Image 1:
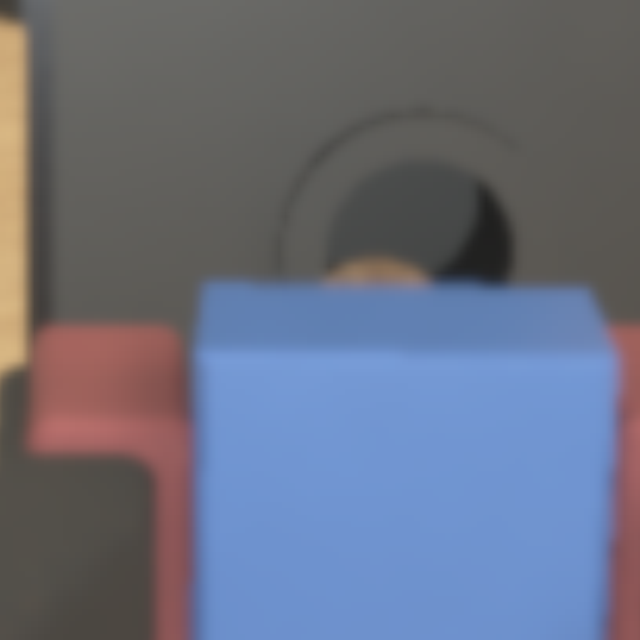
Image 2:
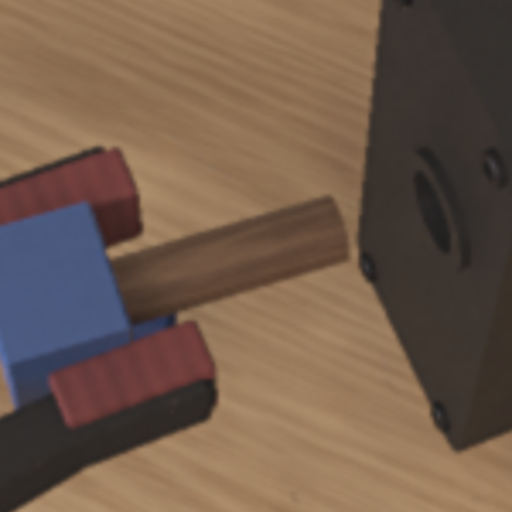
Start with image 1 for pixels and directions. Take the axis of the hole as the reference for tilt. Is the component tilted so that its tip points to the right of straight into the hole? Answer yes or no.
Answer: yes
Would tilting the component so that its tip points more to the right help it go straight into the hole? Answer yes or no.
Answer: no
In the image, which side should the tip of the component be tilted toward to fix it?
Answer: Left
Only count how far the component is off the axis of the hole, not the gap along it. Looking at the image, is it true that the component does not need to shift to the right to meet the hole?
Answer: No
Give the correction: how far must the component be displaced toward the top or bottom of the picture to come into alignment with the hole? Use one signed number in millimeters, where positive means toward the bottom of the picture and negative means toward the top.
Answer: -3 mm
